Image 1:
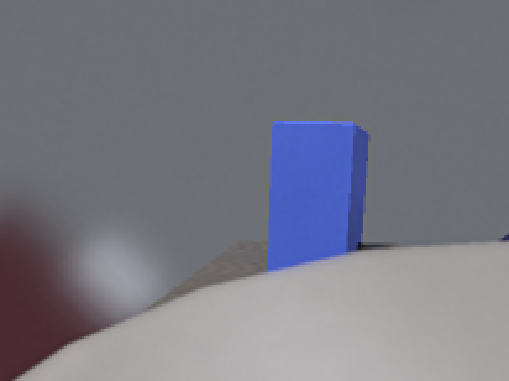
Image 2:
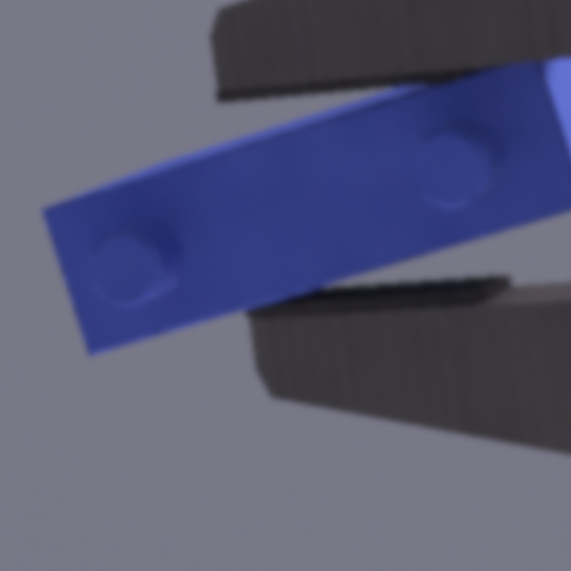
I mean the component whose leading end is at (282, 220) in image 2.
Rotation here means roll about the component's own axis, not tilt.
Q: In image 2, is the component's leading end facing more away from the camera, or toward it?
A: toward
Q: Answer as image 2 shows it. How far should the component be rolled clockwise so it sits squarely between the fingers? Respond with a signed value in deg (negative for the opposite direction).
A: 11.2
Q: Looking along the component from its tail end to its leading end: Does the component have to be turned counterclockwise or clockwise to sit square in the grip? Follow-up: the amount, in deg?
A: 11.2° counterclockwise
